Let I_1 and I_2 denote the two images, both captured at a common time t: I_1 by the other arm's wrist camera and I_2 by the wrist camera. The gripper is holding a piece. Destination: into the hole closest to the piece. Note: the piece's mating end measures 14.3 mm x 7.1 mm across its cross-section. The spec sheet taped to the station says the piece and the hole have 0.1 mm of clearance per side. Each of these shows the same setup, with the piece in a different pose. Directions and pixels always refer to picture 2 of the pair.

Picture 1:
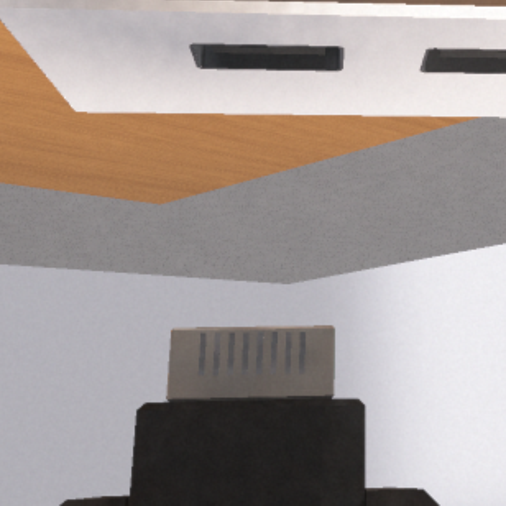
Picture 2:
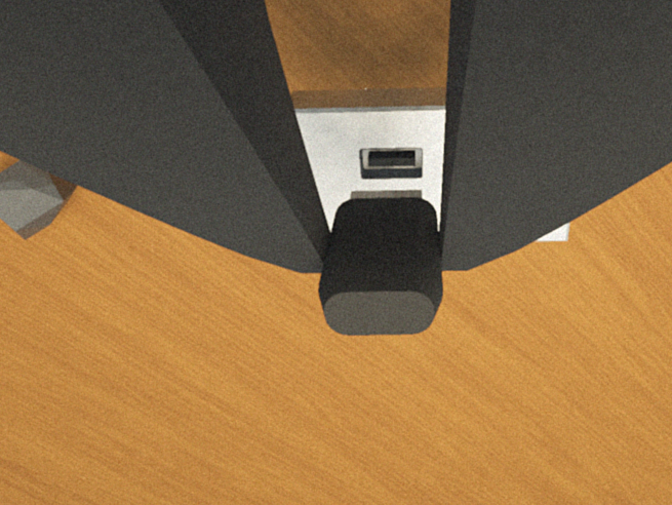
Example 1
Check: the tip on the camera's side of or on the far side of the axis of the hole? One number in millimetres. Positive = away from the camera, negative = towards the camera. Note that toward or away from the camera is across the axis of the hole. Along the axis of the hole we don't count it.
-1.6
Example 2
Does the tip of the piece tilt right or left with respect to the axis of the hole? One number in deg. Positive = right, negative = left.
-0.2
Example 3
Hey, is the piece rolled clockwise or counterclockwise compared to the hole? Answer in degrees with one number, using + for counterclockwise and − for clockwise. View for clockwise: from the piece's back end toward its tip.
0.0
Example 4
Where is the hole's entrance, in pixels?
(391, 163)

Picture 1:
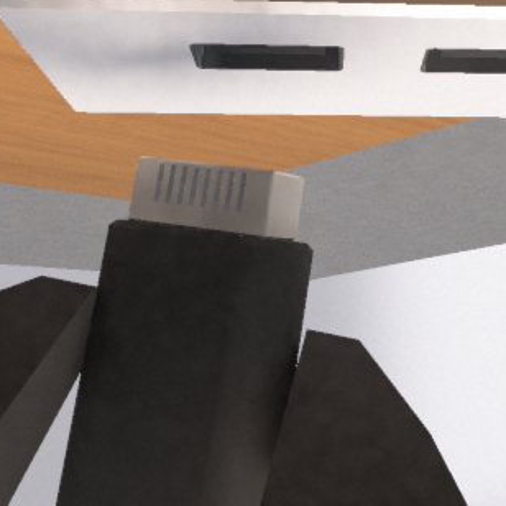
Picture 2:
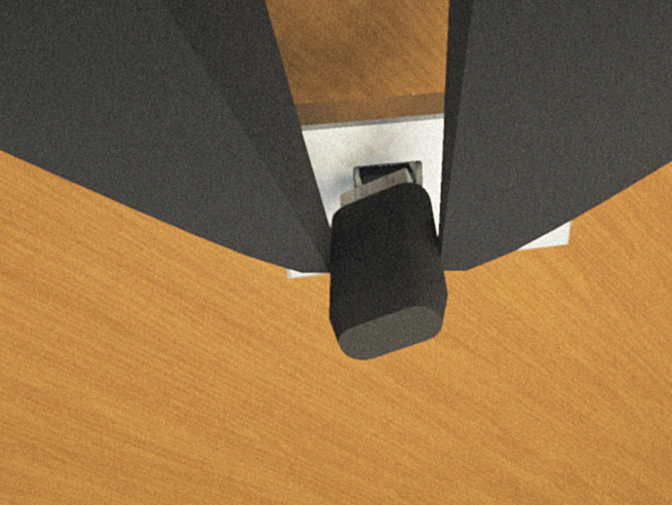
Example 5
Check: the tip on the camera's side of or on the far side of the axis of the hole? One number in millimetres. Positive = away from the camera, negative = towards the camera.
-3.6
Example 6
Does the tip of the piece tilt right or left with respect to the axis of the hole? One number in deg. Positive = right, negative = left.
9.7
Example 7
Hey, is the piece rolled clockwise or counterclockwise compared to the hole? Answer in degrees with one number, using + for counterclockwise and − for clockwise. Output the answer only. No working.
22.8
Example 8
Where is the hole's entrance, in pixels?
(388, 180)

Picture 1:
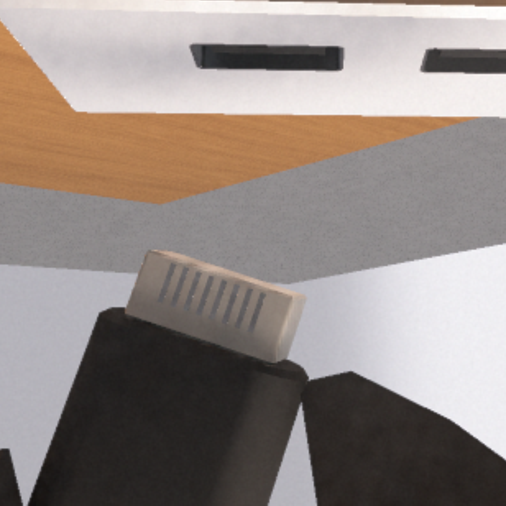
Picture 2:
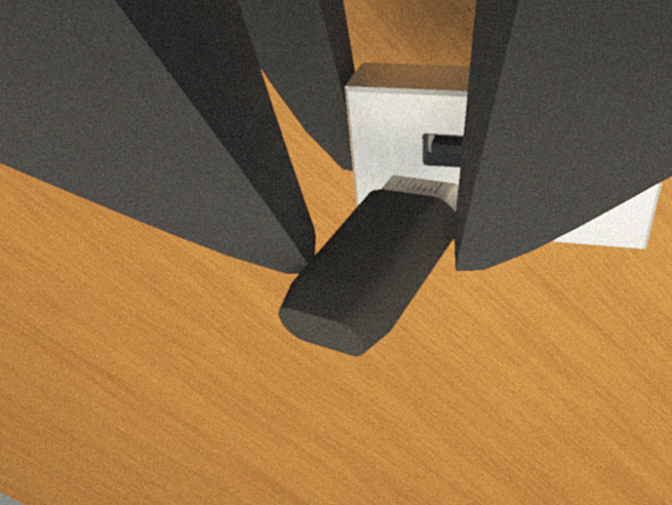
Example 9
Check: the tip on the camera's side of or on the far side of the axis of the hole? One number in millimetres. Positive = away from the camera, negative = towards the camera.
-0.8
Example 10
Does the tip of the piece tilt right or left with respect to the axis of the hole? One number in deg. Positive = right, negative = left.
14.1
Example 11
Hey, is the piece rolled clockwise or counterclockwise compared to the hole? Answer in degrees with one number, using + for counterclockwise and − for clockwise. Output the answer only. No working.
7.7
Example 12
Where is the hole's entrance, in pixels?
(455, 151)
